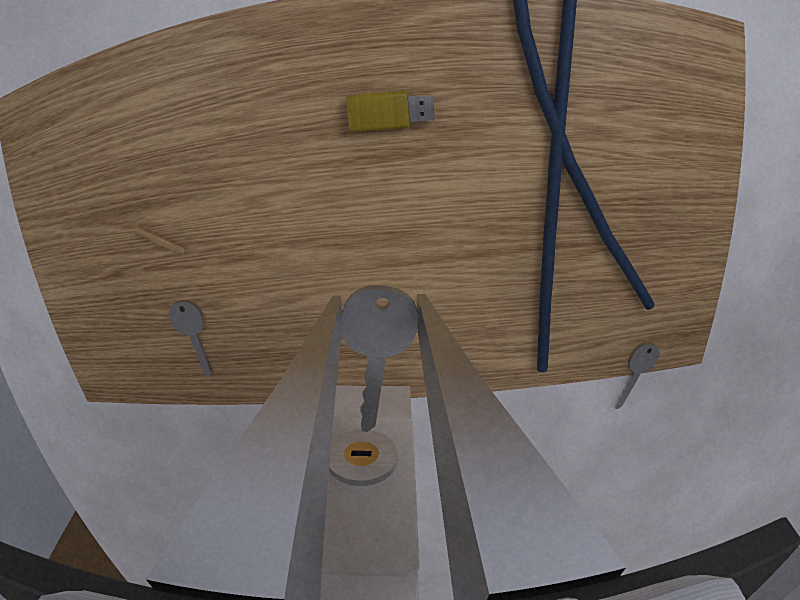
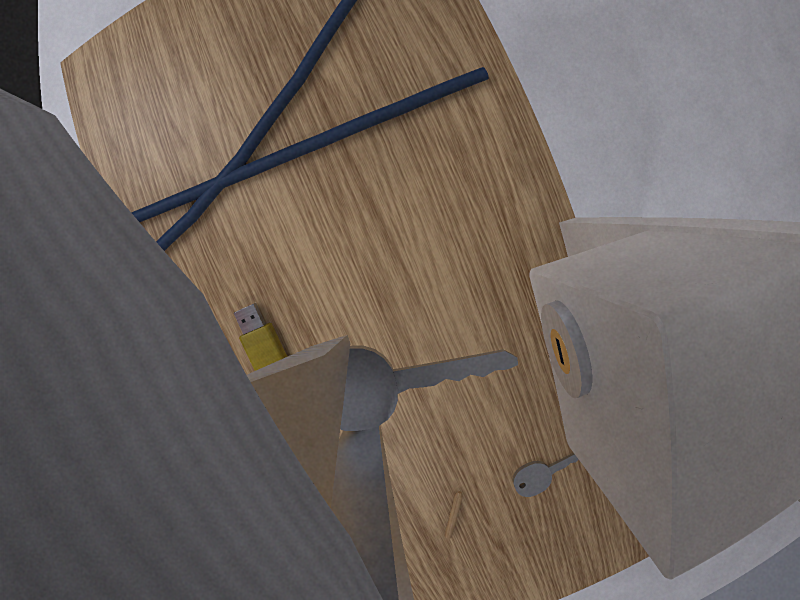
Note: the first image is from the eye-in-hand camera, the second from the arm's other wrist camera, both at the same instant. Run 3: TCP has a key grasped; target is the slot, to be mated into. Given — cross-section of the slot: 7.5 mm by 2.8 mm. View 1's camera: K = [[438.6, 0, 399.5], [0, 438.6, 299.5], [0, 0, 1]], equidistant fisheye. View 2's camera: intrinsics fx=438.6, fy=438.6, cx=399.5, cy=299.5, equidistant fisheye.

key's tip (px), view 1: (364, 429)
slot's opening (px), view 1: (361, 453)
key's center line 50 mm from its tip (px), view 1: (382, 300)
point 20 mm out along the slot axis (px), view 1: (358, 412)
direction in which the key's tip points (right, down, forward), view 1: [-0.14, 0.90, 0.42]
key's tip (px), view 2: (516, 360)
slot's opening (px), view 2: (560, 351)
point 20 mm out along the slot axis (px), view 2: (489, 376)
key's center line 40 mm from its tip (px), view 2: (364, 387)
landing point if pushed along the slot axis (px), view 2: (558, 345)
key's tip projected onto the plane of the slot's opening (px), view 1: (366, 453)
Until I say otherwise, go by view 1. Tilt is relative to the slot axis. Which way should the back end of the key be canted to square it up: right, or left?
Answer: It should be canted left.
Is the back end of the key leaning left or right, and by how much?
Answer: Right, 8°
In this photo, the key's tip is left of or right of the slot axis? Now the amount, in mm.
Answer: right, 1.8 mm
